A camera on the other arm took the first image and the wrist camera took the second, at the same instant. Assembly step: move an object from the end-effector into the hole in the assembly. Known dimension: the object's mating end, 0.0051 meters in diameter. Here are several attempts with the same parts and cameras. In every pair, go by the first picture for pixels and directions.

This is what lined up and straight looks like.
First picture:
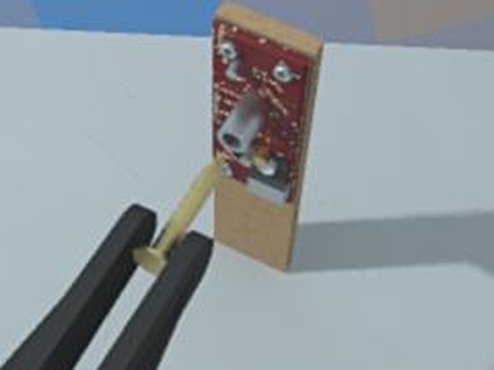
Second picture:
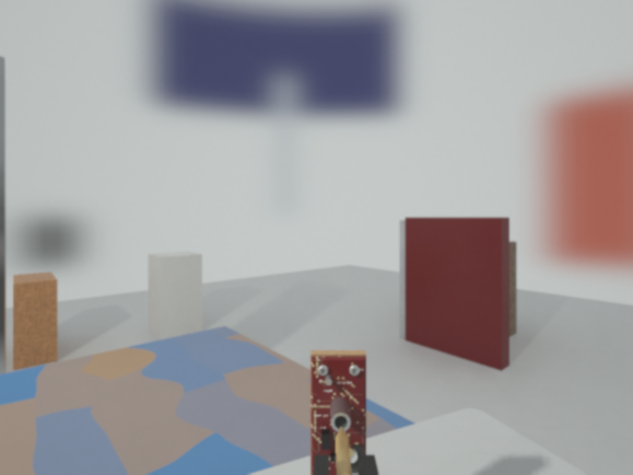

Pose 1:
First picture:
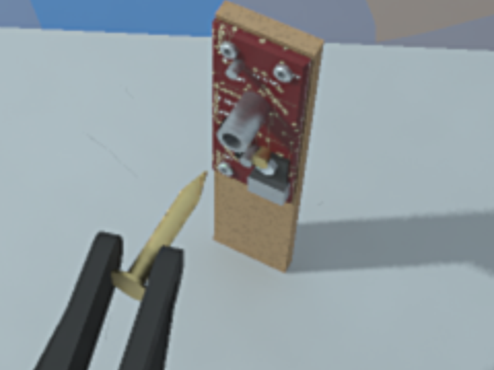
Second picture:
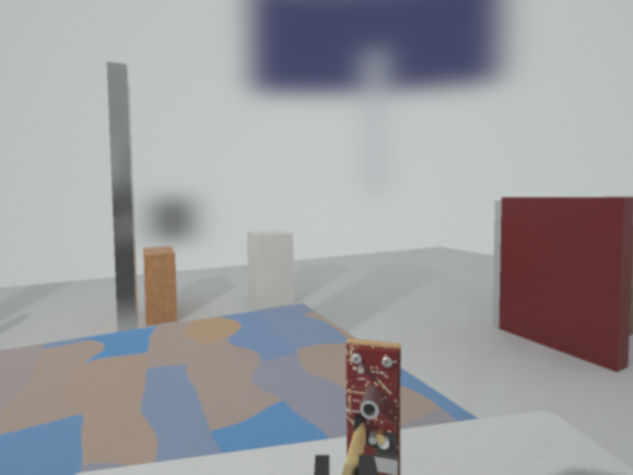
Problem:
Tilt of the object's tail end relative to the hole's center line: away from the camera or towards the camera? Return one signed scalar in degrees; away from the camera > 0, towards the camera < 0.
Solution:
2
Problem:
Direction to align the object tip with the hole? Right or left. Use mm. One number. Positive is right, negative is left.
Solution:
1.3
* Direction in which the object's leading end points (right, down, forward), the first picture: [0.49, -0.78, 0.39]

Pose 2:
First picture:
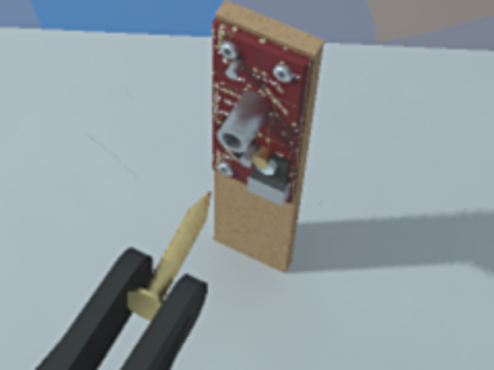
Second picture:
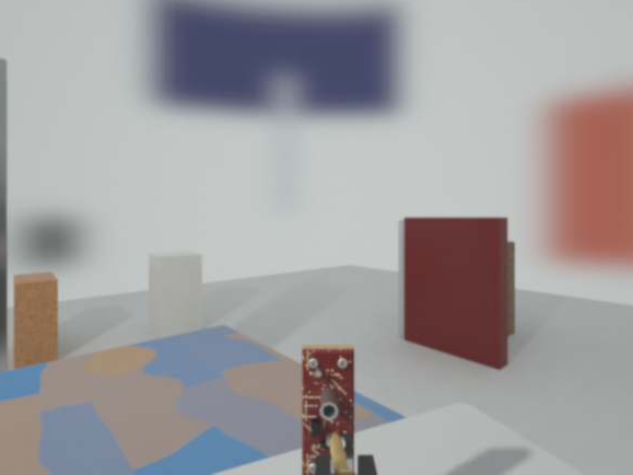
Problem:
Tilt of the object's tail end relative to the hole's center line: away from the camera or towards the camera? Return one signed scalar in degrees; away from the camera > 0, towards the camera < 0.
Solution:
-6
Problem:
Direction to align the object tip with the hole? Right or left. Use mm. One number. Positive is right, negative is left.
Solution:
-2.2
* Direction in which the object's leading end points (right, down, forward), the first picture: [0.40, -0.76, 0.52]

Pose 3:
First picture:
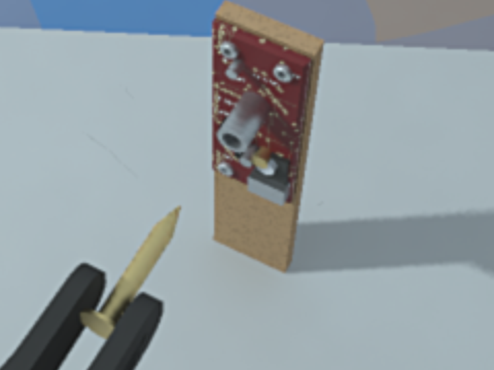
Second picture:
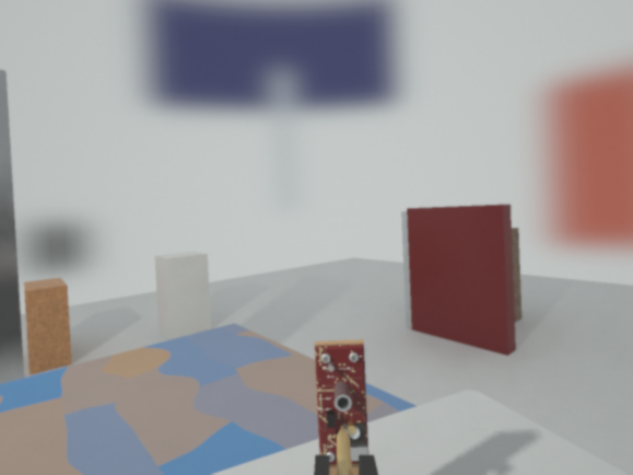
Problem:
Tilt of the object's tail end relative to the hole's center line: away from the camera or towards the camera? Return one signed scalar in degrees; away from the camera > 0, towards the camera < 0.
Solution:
0
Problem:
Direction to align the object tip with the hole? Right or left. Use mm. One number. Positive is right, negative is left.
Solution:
2.0
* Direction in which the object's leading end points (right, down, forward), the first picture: [0.47, -0.77, 0.43]

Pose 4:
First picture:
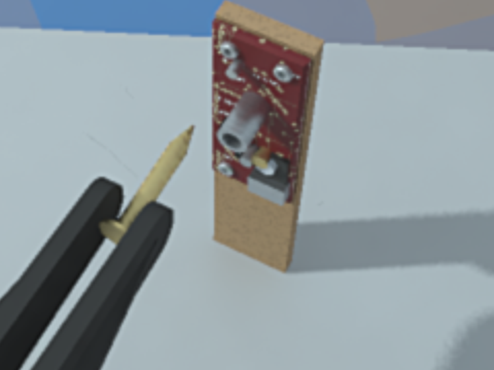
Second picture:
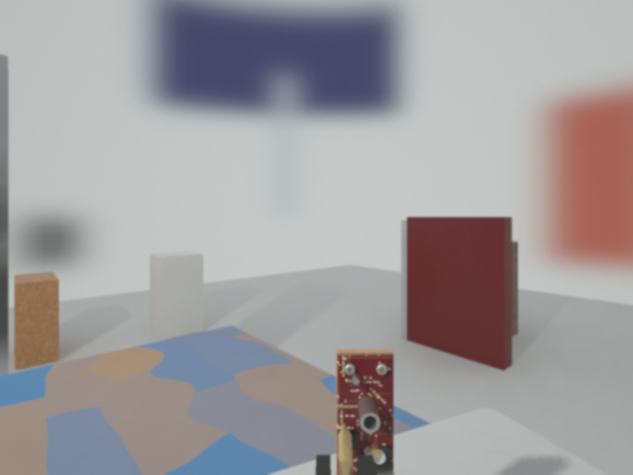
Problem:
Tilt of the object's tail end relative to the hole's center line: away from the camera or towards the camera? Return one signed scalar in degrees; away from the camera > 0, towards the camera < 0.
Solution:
4
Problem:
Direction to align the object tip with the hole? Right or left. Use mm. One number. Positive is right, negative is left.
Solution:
10.0
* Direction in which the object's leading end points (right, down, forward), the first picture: [0.49, -0.79, 0.37]
